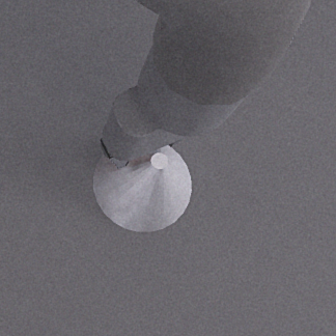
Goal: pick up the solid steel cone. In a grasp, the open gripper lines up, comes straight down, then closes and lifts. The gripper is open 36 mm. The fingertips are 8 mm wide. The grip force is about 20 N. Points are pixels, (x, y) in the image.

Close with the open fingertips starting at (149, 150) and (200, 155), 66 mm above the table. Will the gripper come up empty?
Yes
